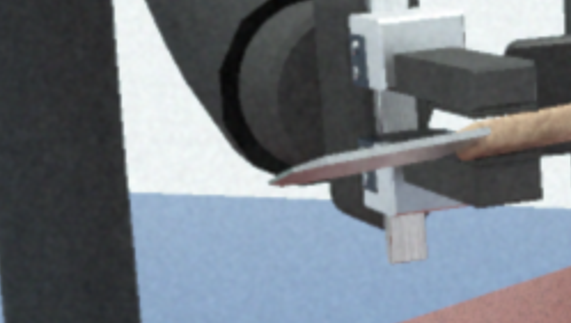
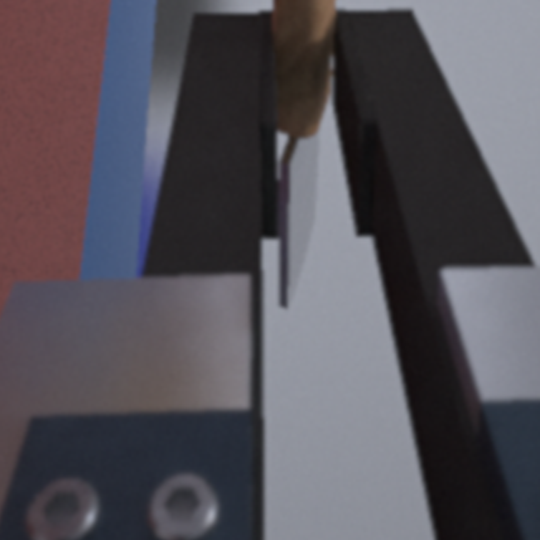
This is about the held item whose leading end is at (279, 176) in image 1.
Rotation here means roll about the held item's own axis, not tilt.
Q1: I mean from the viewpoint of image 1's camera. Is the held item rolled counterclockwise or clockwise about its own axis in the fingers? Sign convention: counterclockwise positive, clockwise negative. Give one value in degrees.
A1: 18.6
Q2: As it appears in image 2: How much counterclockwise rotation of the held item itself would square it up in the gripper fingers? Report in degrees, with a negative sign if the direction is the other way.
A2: 18.6
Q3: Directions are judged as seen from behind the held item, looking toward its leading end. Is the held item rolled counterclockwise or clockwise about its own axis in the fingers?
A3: Clockwise
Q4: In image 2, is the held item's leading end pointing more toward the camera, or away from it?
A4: Away
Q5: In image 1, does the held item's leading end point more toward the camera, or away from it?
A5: Toward
